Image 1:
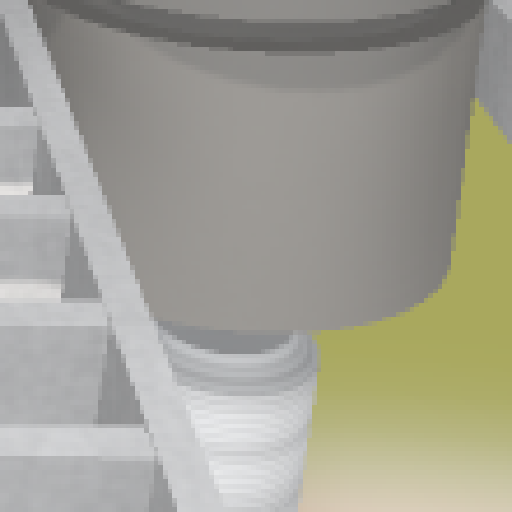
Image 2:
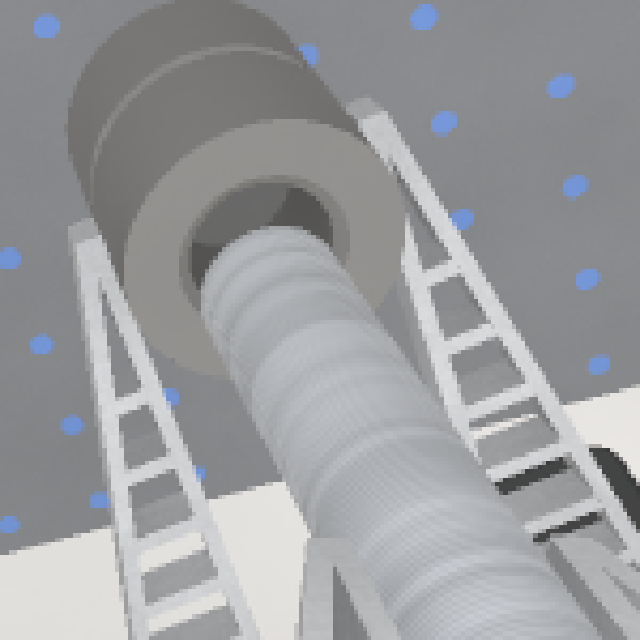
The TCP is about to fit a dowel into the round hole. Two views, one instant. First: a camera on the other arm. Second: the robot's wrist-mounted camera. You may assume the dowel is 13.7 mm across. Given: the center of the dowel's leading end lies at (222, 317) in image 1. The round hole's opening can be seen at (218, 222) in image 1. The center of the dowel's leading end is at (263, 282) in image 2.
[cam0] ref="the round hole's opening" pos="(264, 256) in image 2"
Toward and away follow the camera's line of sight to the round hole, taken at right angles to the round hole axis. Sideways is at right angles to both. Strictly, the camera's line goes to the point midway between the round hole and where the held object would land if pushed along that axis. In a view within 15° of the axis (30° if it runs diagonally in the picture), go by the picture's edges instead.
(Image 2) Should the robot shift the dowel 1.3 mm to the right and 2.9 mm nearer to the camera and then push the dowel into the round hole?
Not yet. That move goes the wrong way. Shift the dowel 1.3 mm to the right and 2.9 mm further from the camera. Then slide it straight in.
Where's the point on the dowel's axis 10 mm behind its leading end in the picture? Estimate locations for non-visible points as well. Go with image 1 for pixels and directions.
(208, 433)
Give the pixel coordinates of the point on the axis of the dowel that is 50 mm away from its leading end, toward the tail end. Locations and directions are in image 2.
(444, 583)
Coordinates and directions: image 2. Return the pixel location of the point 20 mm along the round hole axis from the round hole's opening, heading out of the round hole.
(319, 354)
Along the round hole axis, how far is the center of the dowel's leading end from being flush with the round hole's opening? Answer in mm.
9.1 mm
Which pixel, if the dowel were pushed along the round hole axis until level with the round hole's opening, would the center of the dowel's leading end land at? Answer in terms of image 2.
(241, 241)
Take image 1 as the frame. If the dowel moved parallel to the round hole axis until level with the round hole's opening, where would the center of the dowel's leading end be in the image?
(232, 204)
